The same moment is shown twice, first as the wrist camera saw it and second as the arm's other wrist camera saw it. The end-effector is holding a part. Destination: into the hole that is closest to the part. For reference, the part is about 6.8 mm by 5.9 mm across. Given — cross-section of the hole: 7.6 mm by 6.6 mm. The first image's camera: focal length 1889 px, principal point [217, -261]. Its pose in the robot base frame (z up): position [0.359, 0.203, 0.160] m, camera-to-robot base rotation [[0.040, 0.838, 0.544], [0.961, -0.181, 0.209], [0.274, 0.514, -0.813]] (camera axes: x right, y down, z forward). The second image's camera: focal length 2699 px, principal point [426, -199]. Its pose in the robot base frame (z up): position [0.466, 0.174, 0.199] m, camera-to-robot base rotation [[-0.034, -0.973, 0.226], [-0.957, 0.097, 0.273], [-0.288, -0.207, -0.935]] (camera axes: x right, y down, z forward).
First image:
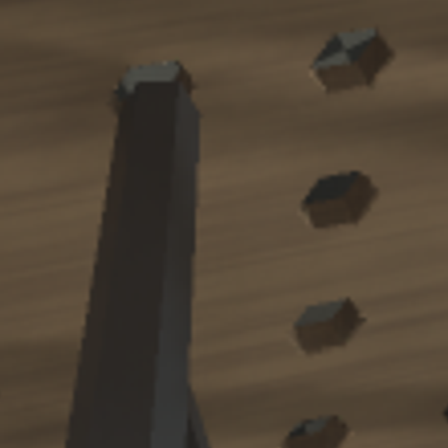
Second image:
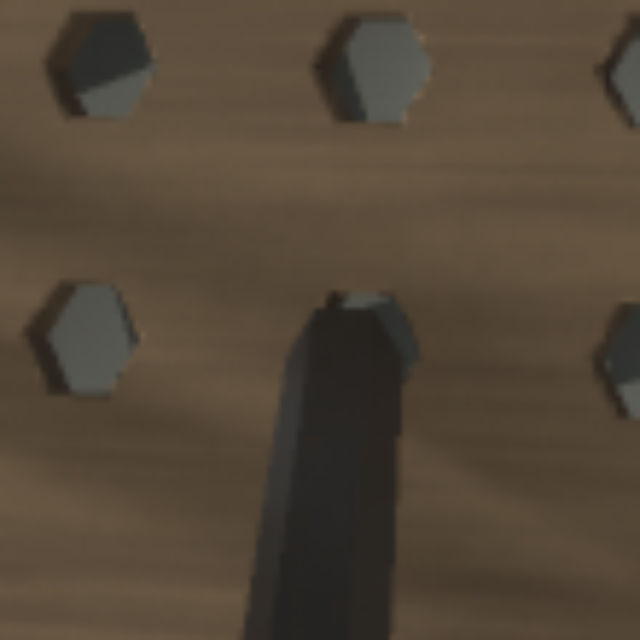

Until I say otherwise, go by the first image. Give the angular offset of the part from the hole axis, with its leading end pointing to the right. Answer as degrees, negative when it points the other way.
9
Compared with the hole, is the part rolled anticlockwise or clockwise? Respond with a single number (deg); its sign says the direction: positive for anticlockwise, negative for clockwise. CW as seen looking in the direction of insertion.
0
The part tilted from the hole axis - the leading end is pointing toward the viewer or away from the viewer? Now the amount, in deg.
26° away
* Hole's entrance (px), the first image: [152, 95]
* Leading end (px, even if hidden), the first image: [159, 112]
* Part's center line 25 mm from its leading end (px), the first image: [146, 244]
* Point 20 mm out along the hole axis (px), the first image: [217, 272]
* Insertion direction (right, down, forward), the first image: [-0.27, -0.51, 0.81]
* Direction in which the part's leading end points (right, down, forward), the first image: [0.01, -0.17, 0.98]
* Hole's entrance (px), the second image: [358, 349]
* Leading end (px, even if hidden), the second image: [345, 354]
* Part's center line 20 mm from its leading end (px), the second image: [330, 501]
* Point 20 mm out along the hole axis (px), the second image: [238, 342]
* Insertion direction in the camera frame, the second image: [0.29, 0.21, 0.93]
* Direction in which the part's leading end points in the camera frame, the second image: [0.01, -0.17, 0.98]
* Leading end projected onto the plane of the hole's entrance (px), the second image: [358, 354]
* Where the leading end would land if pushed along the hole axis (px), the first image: [152, 93]
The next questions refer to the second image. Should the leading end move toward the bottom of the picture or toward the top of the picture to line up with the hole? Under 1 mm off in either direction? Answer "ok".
ok
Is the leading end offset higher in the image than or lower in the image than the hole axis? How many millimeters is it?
0.3 mm lower
